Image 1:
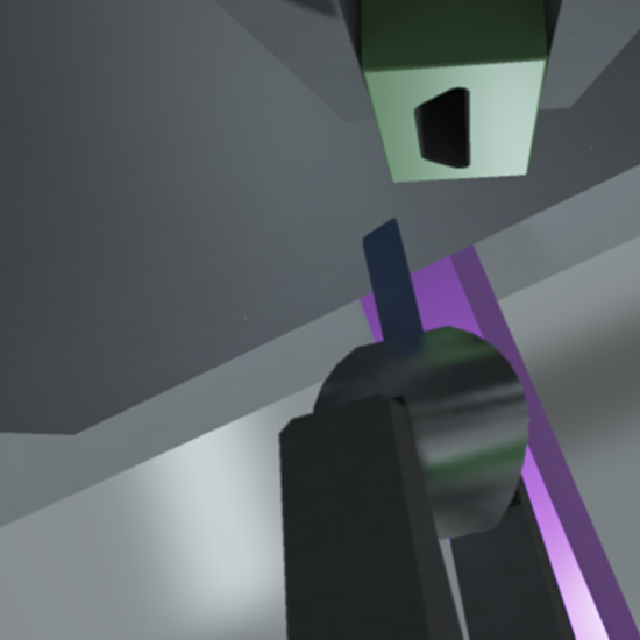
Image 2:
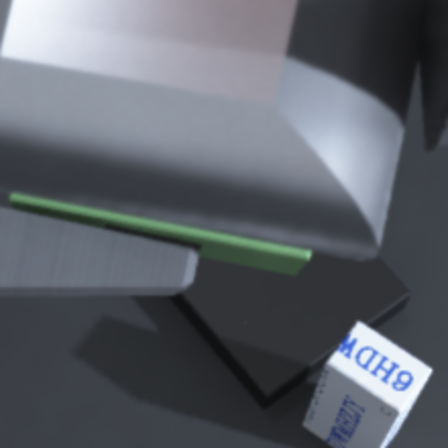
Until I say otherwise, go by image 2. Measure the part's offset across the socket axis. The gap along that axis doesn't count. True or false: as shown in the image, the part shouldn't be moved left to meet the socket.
True
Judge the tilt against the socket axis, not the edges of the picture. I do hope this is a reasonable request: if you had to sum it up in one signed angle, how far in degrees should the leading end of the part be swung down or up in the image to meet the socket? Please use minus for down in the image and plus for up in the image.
+12°
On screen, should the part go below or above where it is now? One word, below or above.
above
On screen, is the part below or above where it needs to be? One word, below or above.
below
